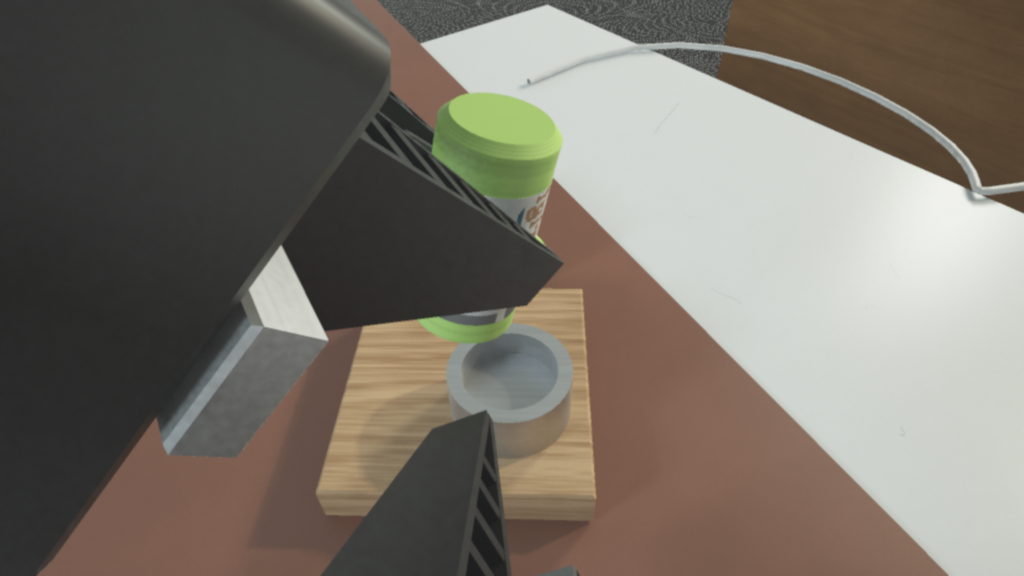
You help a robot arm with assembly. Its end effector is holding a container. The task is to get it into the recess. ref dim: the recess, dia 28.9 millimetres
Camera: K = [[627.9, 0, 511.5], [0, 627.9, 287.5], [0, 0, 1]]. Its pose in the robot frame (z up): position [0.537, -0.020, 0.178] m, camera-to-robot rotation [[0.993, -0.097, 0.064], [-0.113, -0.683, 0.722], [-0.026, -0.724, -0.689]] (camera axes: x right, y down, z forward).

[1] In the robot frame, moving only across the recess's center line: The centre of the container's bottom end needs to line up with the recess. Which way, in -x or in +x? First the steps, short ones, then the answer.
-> Move right ≈ 11.5 mm, along [1.00, -0.03, 0.00]
Move away from the camera ≈ 10.2 mm, along [0.03, 1.00, 0.00]
x: 11.5 × 1.0 + 10.2 × 0.03 = 11.8 mm
Final answer: +x
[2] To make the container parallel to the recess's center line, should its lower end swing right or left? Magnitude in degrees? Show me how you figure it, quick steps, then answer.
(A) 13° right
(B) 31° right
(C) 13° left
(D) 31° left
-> Lower end at (461, 312)
50 mm back along its center line: (501, 125)
If it were straight, that would be at (440, 127)
The difference has a component of 60.9 px right
At about 5.25 px/mm, that's 60.9 / 5.25 = 11.6 mm
Its top leans asin(11.6 / 50) = 13° that way, so its lower end points left
Final answer: A
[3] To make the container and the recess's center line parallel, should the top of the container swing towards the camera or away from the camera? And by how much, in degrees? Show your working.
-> If it were straight, the container would be seen about 45° from end-on
It's seen about 47° from end-on
Its top leans 47 - 45 = 2° away from the camera, so its lower end points towards the camera
Final answer: 2° towards
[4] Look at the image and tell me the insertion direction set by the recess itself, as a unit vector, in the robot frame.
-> [0.00, 0.00, -1.00]
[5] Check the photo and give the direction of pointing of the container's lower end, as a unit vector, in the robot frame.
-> [-0.23, -0.03, -0.97]
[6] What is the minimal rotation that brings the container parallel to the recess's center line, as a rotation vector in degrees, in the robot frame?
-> [2, -13, 0]
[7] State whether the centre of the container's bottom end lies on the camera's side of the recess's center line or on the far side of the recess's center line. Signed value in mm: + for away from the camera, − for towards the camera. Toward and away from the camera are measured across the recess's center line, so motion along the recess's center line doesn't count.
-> -10.2
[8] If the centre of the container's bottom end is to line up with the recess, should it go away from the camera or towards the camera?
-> Away
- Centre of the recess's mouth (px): (509, 369)
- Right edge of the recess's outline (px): (557, 365)
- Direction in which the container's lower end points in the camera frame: [-0.20, 0.75, 0.63]
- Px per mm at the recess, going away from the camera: 2.7
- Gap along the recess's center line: 36.0 mm
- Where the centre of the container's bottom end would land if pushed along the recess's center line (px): (471, 401)
